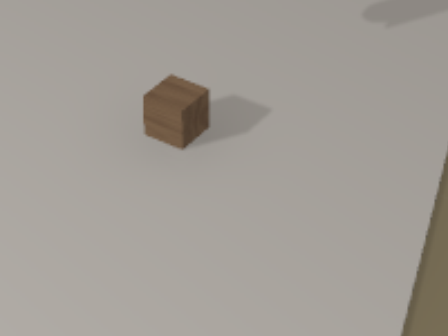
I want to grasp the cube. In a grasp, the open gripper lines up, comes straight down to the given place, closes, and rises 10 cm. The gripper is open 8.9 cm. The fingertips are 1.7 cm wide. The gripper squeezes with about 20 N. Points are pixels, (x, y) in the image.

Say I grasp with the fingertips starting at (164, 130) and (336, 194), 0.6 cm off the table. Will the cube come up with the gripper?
No
